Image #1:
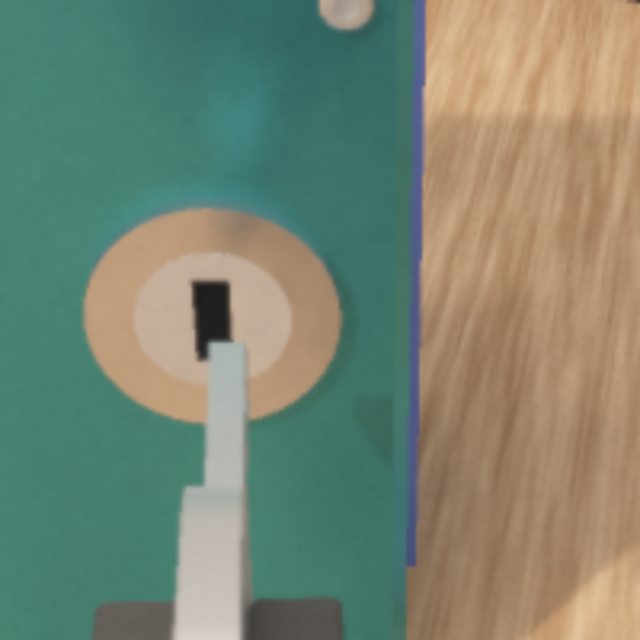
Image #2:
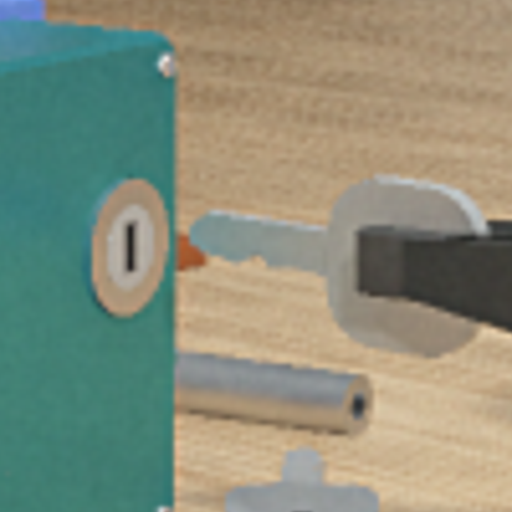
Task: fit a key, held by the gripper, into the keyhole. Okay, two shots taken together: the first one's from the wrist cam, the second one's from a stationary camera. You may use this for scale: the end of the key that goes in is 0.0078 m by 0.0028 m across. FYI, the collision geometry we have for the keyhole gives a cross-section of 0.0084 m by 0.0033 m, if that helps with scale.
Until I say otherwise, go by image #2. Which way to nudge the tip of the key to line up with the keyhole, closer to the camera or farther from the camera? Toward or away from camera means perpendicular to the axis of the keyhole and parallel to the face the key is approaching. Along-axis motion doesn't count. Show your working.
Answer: Image #2: tip at (193, 232), keyhole at (130, 247)
Image #1: tip at (230, 359), keyhole at (212, 320)
Let g be the gap along the axis, d the offset away from image #2's camera, and s the offset downward in image #2
s ≈ -3.7 mm
In image #2 it looks 9.8 mm out along the axis: 0.83 g + 0.55 d = 9.8
In image #1 it looks 1.7 mm across the axis (right is positive): 0.99 d - 0.12 s = 1.7
Solving: g = 11.0 mm, d = 1.3 mm
Final answer: Closer
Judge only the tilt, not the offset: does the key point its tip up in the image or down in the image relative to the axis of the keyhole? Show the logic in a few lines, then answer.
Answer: Tip at (193, 232)
20 mm back along its center line: (298, 249)
If it were straight, that would be at (297, 245)
The difference has a component of 3.9 px down in the image
At about 6.24 px/mm, that's 3.9 / 6.24 = 0.6 mm
Its tail end leans asin(0.6 / 20) = 2° that way, so its tip points up in the image
Final answer: Up
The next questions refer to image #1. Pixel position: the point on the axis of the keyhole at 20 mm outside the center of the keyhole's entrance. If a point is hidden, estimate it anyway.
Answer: (204, 459)
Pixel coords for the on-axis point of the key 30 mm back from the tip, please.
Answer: (224, 615)
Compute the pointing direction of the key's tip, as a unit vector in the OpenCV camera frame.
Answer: [-0.03, -0.64, 0.76]
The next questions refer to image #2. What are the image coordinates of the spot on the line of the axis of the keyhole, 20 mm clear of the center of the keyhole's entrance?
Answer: (233, 260)
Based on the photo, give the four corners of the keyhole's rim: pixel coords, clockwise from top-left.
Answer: (124, 223), (136, 220), (136, 270), (124, 274)
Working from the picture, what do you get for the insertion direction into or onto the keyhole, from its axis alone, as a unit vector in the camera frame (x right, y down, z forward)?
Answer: [-0.88, -0.07, 0.47]
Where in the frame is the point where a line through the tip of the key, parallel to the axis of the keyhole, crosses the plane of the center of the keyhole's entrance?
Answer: (137, 225)
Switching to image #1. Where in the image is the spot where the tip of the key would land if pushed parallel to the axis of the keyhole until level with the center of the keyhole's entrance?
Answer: (234, 287)
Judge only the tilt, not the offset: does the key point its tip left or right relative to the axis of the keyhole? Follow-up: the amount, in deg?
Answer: Left, 1 degree
